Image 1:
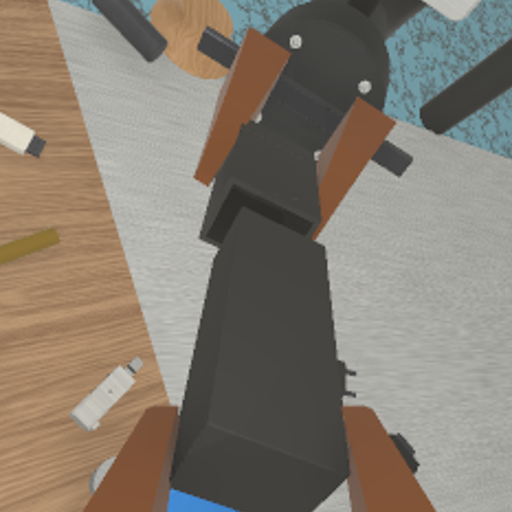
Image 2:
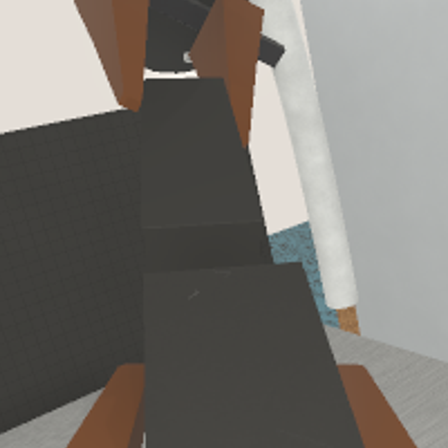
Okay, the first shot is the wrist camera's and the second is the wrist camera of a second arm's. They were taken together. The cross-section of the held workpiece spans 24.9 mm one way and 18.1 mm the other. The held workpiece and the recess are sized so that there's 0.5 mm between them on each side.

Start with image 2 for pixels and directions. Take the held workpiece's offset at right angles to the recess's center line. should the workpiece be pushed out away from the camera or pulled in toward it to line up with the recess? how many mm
pushed out away from the camera, 2 mm
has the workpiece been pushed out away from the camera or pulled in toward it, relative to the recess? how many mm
pulled in toward the camera, 2 mm
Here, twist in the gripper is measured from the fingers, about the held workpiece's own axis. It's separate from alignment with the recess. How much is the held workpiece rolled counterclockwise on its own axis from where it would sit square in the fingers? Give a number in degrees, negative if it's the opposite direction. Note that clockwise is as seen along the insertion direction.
-27
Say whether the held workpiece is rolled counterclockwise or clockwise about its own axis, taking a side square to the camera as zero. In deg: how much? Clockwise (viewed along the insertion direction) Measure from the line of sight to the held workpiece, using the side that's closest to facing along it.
Counterclockwise, 5°
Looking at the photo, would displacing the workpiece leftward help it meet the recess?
No
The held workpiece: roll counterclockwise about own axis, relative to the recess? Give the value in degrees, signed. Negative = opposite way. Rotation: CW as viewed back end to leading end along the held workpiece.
0
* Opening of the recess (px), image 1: (259, 230)
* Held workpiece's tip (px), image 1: (268, 252)
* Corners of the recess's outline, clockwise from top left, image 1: (233, 183), (313, 223), (282, 272), (205, 236)
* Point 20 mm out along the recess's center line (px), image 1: (255, 266)
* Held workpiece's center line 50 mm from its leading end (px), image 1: (261, 380)
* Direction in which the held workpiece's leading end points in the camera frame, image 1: [0.05, -0.60, 0.80]
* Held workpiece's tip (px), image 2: (204, 257)
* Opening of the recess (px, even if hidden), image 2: (223, 309)
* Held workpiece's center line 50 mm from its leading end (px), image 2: (188, 142)
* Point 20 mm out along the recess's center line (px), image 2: (213, 245)
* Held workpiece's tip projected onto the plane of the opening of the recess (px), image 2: (210, 303)
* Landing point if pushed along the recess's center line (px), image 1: (270, 228)
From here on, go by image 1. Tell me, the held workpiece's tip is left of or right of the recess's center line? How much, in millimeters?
Right, 3 mm
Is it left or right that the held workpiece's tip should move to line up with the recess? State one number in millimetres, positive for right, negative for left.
-3
